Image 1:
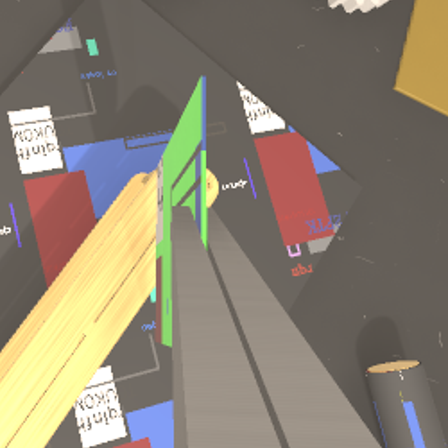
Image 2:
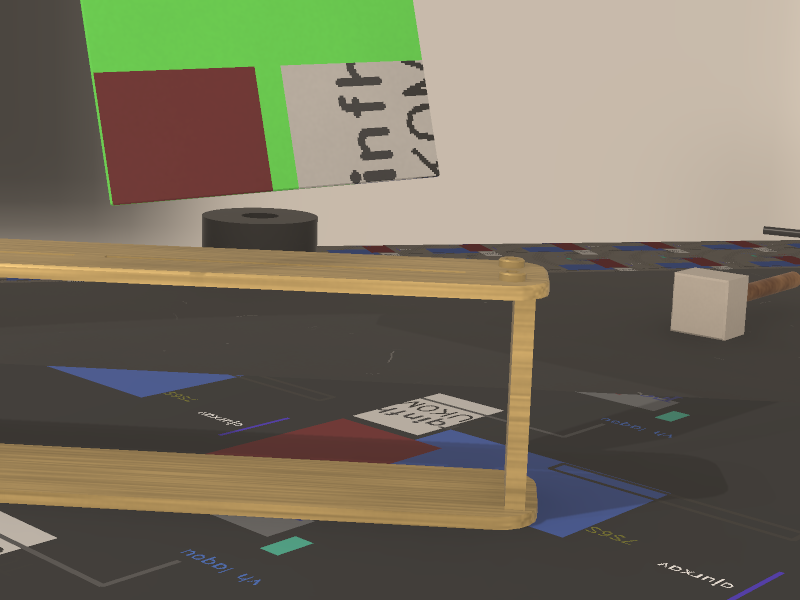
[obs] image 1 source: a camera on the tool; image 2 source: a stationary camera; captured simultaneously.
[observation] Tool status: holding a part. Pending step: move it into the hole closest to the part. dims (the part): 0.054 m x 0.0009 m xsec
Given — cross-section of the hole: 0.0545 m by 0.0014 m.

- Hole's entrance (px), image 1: (141, 254)
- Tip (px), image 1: (157, 252)
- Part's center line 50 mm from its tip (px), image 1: (179, 233)
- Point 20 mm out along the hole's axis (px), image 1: (165, 247)
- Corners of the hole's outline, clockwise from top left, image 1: (182, 193), (185, 195), (96, 321), (93, 318)
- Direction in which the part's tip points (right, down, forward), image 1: [0.04, 0.21, 0.98]
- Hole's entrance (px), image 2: (283, 264)
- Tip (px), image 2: (285, 190)
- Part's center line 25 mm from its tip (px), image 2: (260, 23)
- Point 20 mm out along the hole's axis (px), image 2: (286, 130)
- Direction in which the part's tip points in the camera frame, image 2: [0.15, 0.99, -0.02]
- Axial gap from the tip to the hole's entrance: 11.3 mm
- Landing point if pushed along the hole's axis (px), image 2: (284, 265)
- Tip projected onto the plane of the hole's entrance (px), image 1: (144, 256)
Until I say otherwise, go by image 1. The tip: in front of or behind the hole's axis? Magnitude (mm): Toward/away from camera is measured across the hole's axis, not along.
Behind, 0.9 mm
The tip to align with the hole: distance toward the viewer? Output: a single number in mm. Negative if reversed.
0.9
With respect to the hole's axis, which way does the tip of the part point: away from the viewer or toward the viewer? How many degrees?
Away, 16 deg
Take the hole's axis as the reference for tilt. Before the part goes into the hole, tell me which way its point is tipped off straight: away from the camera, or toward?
Away
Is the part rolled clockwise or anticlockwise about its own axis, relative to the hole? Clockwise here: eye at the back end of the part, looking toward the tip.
Anticlockwise
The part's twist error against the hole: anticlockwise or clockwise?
The twist error is anticlockwise.
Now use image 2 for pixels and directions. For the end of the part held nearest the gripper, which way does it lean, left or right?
left
